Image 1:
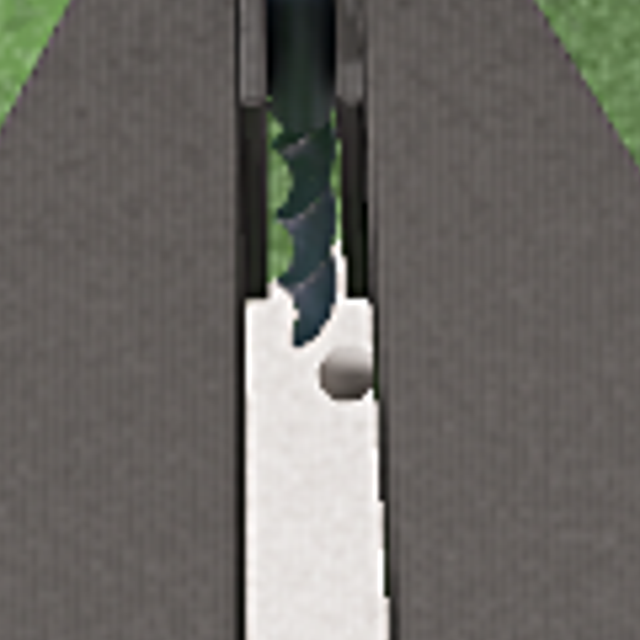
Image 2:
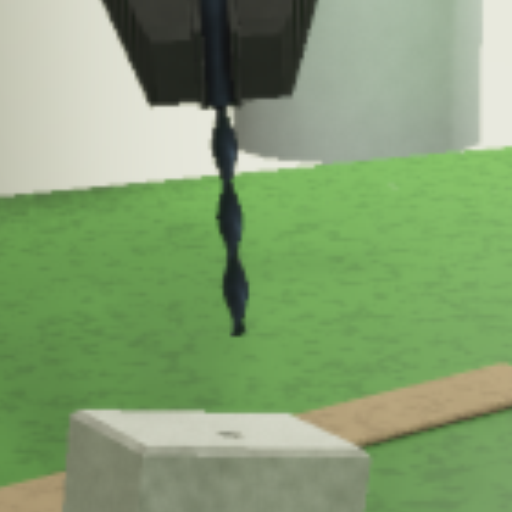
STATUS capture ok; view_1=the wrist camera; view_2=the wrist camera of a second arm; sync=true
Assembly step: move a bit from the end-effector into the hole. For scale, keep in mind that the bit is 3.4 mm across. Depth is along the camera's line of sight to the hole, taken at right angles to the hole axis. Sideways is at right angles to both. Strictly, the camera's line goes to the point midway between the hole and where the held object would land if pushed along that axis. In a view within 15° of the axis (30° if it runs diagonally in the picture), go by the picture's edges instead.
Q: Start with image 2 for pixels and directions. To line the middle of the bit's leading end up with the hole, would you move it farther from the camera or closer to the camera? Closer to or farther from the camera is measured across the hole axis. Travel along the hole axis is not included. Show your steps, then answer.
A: Image 2: leading end at (238, 334), hole at (230, 434)
Image 1: leading end at (309, 323), hole at (348, 372)
Let g be the gap along the axis, d the offset away from image 2's camera, and s the offset to the right in image 2
s ≈ -0.2 mm
In image 2 it looks 12.4 mm out along the axis: 0.98 g + 0.19 d = 12.4
In image 1 it looks 3.3 mm out along the axis: 0.41 g - 0.82 d + 0.4 s = 3.3
Solving: g = 12.3 mm, d = 2.0 mm
Answer: Closer
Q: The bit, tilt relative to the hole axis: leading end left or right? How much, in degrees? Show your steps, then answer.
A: Leading end at (238, 334)
30 mm back along its center line: (219, 79)
If it were straight, that would be at (265, 81)
The difference has a component of 46.7 px left
At about 8.21 px/mm, that's 46.7 / 8.21 = 5.7 mm
Its back end leans asin(5.7 / 30) = 11° that way, so its leading end points right
Answer: 11° right
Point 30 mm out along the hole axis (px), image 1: (235, 151)
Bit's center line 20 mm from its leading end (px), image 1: (303, 164)
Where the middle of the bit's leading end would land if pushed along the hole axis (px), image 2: (228, 431)
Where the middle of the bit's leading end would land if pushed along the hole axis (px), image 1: (352, 406)
